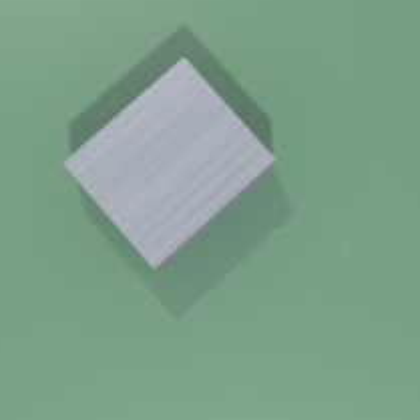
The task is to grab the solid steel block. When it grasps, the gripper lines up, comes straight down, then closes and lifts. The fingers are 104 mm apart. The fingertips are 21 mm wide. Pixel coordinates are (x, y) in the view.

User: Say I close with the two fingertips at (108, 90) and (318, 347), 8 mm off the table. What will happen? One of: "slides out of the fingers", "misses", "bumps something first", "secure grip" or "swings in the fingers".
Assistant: secure grip
